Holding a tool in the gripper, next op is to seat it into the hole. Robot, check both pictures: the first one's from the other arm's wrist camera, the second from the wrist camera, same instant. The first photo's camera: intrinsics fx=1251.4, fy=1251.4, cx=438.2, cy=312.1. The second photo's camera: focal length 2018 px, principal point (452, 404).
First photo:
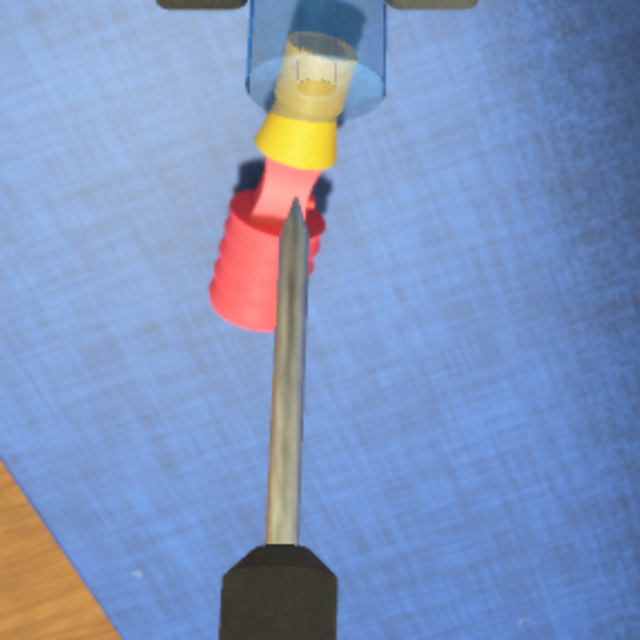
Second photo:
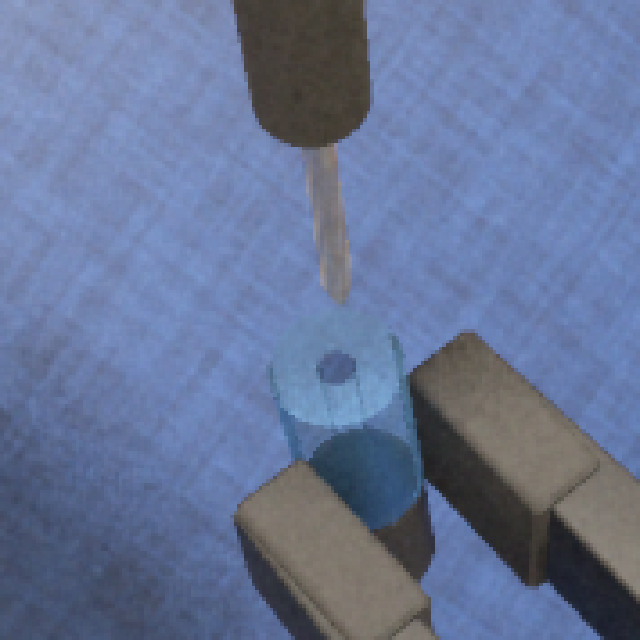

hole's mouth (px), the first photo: (315, 90)
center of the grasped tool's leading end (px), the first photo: (296, 197)
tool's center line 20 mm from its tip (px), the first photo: (286, 436)
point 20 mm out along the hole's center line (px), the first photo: (307, 317)
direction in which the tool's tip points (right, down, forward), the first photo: [-0.01, -0.91, 0.41]
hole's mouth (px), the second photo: (336, 366)
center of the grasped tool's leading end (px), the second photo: (340, 303)
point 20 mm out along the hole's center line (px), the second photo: (306, 238)
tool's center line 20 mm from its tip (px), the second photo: (322, 176)
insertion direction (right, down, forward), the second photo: [0.06, 0.48, 0.88]
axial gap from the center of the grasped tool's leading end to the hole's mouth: 10.2 mm
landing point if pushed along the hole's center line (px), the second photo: (353, 365)
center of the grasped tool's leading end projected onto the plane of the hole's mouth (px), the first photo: (300, 84)
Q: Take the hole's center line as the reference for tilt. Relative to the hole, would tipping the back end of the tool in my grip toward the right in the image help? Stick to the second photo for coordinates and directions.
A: No
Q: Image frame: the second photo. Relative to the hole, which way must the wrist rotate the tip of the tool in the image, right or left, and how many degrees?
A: Right, 2 degrees
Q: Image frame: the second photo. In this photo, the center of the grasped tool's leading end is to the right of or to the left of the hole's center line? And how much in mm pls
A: 1.5 mm right
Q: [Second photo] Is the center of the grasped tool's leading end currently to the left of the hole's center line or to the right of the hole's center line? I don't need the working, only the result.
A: right
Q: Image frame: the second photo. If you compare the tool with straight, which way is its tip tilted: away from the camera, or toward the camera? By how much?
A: Away from the camera, 5 degrees
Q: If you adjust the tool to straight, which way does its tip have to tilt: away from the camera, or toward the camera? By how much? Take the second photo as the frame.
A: Toward the camera, 5 degrees
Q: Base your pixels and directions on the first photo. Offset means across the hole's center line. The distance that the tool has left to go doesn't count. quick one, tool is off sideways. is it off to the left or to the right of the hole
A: to the left
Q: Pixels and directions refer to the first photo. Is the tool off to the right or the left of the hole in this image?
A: The left
